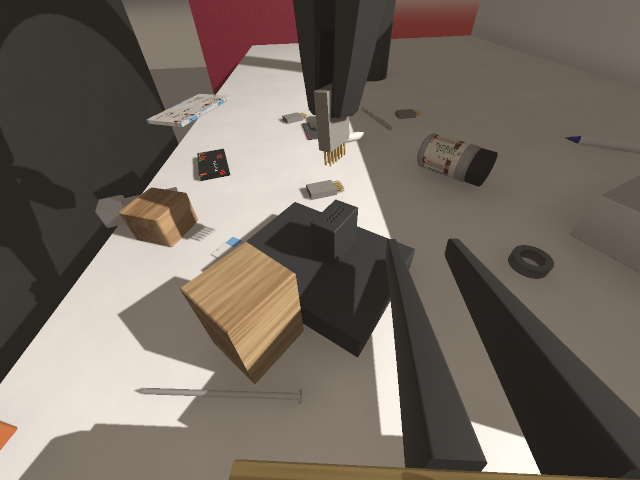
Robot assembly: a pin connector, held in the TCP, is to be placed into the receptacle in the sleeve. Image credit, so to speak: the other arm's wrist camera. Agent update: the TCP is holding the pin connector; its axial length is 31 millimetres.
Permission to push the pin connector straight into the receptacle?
Not yet. Swing the pin connector's upper end 3.4° right and 2.1° closer to the camera, pivoting on its lower end. Then push it straight in.
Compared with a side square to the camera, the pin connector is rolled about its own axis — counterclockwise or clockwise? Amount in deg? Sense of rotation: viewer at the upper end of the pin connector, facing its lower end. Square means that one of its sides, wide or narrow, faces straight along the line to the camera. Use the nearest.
clockwise, 32.9°
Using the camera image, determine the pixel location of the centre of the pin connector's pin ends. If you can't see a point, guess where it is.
(335, 159)
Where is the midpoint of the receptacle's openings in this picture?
(335, 214)
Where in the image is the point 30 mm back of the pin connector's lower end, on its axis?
(331, 88)
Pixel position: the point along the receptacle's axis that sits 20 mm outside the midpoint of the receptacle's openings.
(335, 182)
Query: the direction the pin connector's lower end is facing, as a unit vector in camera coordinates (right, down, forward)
[0.09, 0.75, 0.66]
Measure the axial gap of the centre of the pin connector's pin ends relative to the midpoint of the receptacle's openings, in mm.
32.6 mm
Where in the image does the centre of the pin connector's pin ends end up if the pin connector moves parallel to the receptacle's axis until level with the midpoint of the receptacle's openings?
(334, 214)
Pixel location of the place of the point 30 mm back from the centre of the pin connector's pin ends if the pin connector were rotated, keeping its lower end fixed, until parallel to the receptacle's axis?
(336, 89)
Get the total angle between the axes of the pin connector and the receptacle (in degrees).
4.0°
